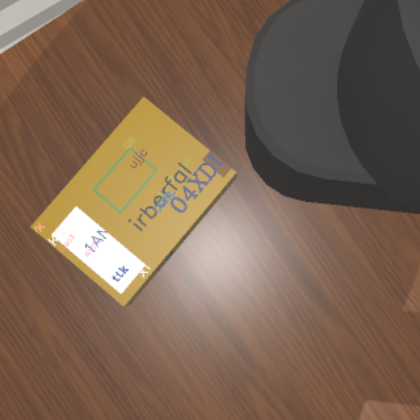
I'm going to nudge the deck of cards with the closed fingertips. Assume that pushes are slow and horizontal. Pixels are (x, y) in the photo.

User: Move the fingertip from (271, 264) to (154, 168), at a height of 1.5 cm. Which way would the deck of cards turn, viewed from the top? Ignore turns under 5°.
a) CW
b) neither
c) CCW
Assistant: c

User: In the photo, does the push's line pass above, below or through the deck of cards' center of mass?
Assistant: Above it

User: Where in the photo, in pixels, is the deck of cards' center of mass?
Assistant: (137, 201)

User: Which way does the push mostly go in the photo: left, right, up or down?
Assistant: left
